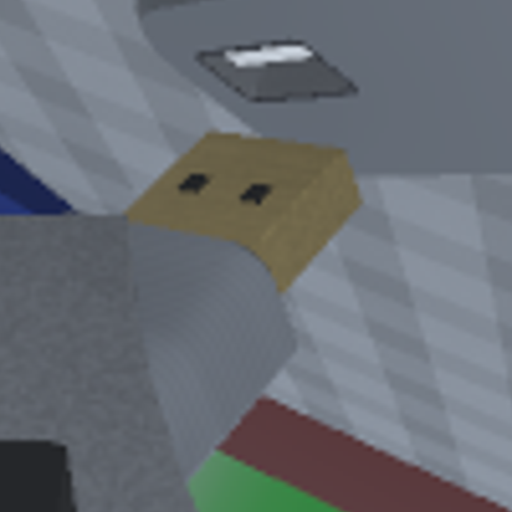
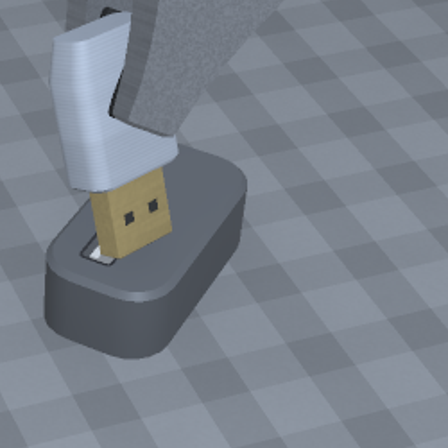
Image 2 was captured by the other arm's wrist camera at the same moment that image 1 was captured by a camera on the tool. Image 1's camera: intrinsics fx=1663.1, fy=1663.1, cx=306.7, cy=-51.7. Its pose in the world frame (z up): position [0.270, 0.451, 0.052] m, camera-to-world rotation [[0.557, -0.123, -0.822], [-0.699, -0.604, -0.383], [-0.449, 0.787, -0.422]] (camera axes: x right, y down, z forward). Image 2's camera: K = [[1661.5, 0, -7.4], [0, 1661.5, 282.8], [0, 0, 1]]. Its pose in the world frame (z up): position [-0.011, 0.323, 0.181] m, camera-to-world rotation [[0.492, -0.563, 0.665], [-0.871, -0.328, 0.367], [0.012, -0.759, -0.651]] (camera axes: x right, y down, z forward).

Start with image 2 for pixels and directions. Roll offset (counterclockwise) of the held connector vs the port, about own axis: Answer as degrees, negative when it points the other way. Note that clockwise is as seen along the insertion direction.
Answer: -18.2
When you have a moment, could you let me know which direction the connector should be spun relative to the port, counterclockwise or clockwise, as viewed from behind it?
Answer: Counterclockwise
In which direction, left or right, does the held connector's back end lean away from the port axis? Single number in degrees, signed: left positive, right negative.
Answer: 13.7
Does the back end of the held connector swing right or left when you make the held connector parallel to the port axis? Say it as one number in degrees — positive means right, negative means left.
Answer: 13.7
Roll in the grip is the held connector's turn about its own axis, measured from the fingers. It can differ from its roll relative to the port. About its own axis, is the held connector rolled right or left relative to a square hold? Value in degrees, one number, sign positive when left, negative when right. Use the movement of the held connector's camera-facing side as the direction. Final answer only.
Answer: -21.0
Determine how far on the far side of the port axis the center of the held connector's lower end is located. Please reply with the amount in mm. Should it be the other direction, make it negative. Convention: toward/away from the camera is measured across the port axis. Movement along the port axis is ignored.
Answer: -5
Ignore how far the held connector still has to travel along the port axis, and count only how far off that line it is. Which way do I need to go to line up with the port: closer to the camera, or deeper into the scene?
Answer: Deeper into the scene.
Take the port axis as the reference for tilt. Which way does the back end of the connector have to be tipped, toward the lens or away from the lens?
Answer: Toward the lens
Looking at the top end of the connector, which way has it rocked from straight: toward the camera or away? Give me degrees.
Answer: Away from the camera, 17.2°
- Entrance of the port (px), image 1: [273, 73]
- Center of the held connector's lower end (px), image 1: [285, 163]
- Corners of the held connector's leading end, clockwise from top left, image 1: [207, 127], [346, 146], [366, 202], [228, 180]
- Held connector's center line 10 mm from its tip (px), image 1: [196, 258]
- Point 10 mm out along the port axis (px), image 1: [200, 203]
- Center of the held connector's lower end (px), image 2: [136, 243]
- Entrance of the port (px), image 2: [112, 238]
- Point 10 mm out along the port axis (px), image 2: [116, 188]
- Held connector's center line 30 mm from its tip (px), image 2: [104, 60]
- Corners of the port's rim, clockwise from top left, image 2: [116, 213], [143, 222], [109, 264], [81, 254]
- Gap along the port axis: 3 mm
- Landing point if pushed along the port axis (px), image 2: [135, 260]
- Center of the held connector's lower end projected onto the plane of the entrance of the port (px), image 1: [307, 122]
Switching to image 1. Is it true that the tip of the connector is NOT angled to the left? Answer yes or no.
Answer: yes
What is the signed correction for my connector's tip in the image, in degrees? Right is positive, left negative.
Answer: -12.5°
